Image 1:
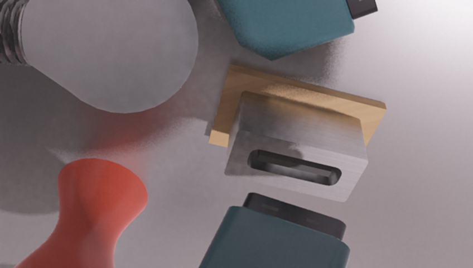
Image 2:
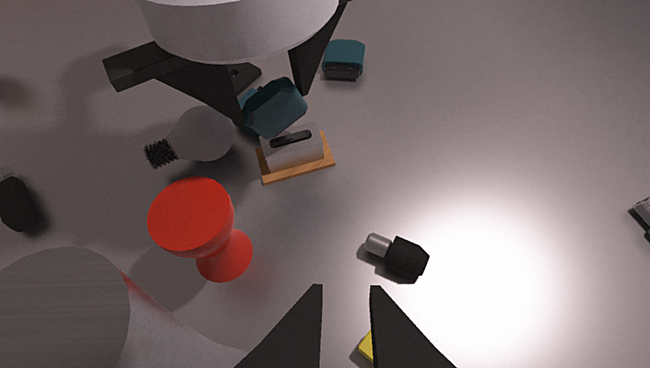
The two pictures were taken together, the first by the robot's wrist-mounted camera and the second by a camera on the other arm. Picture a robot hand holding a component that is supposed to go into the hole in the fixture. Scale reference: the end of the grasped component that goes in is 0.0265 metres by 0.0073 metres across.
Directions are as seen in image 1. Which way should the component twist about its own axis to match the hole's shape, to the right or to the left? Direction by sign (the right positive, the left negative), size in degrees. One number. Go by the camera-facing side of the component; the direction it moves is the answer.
15
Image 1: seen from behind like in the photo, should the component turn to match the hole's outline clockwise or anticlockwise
clockwise
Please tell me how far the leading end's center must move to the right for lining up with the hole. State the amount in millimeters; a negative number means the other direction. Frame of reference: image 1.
0
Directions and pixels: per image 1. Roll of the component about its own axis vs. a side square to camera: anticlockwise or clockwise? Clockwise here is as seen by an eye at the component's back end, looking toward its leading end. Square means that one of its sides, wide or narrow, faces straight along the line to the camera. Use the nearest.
Anticlockwise
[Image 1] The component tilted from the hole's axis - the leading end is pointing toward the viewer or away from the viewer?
Toward
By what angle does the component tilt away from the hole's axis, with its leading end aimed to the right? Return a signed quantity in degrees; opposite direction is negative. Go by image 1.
20
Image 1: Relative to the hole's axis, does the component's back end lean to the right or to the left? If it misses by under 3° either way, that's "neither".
Left
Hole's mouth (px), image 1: (294, 168)
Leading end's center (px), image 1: (295, 212)
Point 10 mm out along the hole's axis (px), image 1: (295, 194)
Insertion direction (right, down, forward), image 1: [0.07, -0.64, 0.76]
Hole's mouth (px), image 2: (290, 138)
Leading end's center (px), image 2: (286, 121)
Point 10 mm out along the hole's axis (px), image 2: (288, 128)
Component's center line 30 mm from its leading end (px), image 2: (266, 100)
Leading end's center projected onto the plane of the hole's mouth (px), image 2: (290, 138)
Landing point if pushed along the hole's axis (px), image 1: (294, 168)
